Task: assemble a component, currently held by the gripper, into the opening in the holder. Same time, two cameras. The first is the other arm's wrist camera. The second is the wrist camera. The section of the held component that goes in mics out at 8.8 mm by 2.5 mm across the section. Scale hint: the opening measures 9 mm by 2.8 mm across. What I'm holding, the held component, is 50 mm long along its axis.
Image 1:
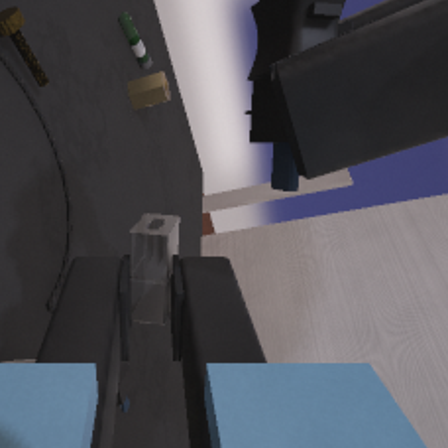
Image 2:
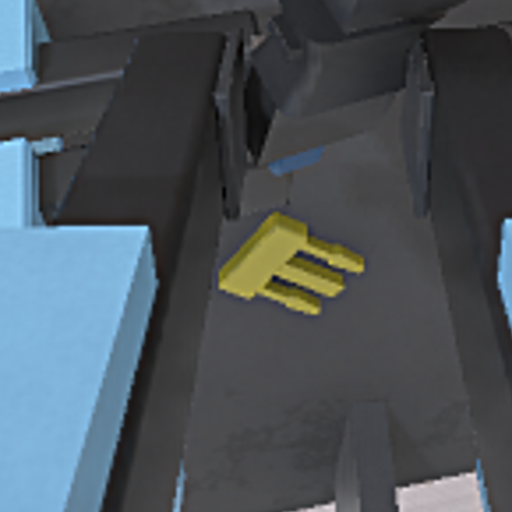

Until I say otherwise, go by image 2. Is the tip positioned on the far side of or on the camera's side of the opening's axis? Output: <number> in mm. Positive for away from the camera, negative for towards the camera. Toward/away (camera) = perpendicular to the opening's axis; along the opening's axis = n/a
-28.1
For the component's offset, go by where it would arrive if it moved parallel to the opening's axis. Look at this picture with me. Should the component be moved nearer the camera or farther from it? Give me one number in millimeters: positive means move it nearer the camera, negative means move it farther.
-28.1 mm
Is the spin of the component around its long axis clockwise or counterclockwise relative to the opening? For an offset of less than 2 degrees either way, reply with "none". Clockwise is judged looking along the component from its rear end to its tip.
counterclockwise
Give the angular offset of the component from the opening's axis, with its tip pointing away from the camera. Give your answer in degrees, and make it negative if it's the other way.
-4
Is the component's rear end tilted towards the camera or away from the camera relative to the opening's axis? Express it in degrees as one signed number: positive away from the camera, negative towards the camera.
+4
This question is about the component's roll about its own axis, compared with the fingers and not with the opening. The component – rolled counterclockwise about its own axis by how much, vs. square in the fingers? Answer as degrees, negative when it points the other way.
+27
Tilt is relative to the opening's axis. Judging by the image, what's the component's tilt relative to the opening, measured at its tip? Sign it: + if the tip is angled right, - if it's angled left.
-7°
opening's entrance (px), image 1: (156, 223)
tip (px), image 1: (283, 189)
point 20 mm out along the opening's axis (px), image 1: (158, 137)
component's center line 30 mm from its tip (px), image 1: (295, 37)
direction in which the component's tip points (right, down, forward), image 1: [0.00, 0.97, 0.25]
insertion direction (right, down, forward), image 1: [-0.02, 0.92, 0.39]
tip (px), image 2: (294, 162)
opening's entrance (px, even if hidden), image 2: (292, 57)
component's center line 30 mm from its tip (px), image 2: (346, 33)
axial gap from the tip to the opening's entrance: 10.4 mm
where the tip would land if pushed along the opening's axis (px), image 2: (288, 194)
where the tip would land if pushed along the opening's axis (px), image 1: (277, 235)
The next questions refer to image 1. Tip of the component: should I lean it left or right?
Left.
